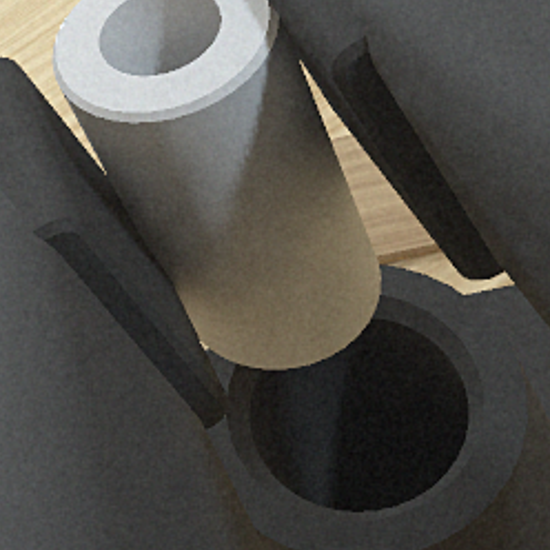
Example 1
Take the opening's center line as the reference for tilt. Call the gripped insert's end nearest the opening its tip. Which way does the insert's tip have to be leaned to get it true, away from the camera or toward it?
Toward

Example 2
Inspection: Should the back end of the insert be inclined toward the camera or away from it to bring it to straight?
The back end should be inclined 3° away from the camera.

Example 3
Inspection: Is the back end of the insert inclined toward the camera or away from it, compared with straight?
The back end is inclined 3° toward the camera.

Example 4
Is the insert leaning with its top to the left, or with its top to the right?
Top to the right

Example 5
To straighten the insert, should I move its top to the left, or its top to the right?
Top to the left

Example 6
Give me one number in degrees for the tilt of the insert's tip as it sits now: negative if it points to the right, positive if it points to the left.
+5°
